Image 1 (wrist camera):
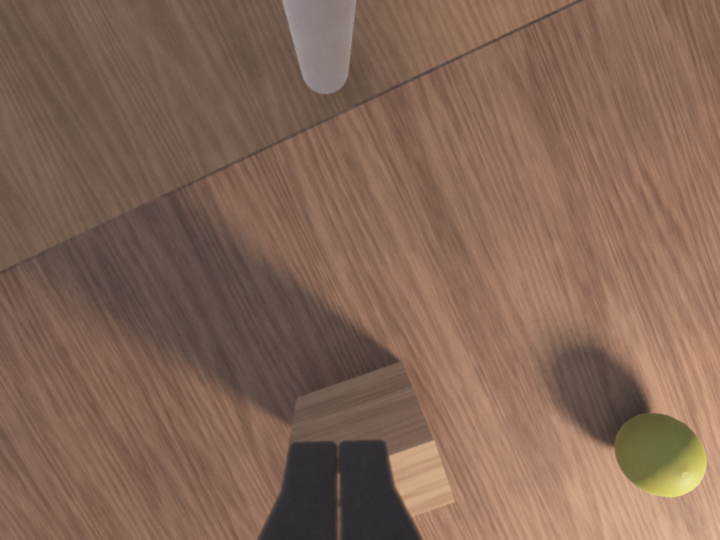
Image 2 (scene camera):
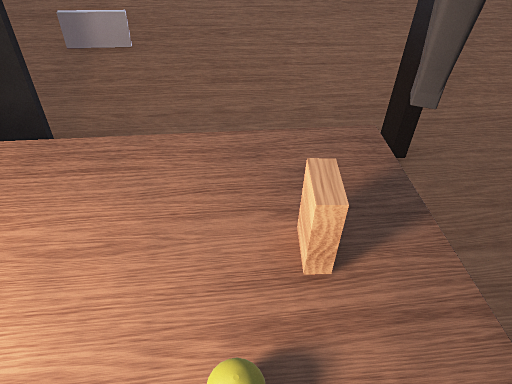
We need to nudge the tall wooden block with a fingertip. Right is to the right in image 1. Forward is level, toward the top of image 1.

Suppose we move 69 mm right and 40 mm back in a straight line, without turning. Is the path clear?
Yes
